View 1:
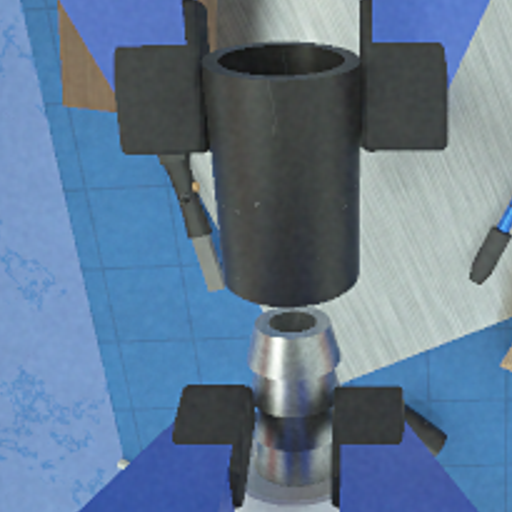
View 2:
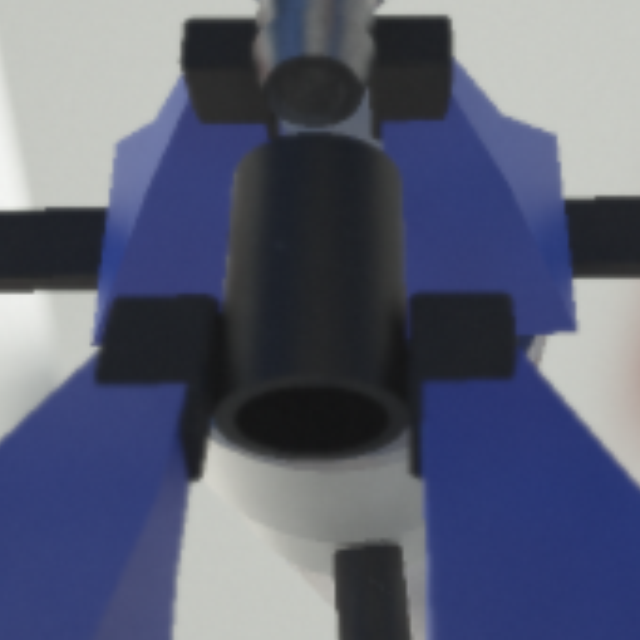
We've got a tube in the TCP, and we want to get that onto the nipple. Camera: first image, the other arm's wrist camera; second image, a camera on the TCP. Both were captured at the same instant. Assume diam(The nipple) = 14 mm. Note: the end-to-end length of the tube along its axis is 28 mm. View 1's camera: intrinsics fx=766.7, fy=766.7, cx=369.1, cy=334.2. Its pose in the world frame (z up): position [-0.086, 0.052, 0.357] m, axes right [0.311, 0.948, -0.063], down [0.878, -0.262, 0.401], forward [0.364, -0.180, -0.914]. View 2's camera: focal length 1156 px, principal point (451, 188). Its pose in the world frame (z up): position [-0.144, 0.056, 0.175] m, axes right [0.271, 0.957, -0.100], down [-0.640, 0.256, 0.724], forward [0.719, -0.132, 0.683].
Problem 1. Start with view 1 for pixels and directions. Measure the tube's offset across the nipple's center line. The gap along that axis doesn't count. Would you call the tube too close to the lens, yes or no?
Yes

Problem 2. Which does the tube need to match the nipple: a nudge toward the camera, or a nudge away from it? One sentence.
It needs a nudge away from the camera.

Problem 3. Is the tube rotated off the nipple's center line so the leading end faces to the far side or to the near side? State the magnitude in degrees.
6° to the far side

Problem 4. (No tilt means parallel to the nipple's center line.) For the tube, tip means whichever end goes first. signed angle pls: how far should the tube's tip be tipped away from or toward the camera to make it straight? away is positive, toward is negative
-6°

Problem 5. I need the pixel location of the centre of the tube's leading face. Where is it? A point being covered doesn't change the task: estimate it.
(291, 274)

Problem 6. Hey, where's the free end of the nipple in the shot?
(292, 321)

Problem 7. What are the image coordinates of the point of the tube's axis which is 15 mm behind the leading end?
(286, 166)

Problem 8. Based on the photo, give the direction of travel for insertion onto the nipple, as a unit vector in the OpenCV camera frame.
[-0.01, 0.89, 0.46]

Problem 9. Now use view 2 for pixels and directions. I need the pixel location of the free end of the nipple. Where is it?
(313, 92)

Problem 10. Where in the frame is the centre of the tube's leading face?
(318, 183)

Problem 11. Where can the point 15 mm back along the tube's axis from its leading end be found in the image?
(315, 303)

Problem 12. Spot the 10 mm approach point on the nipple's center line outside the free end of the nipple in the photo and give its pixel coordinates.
(310, 157)

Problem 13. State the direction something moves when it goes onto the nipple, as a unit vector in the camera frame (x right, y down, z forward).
[-0.05, -0.73, 0.68]

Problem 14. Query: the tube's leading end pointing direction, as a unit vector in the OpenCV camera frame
[-0.05, -0.80, 0.60]

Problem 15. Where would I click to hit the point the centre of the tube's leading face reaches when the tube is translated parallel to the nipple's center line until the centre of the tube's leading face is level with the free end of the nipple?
(320, 123)

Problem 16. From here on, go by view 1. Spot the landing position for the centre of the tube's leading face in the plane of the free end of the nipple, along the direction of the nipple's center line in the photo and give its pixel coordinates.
(294, 336)
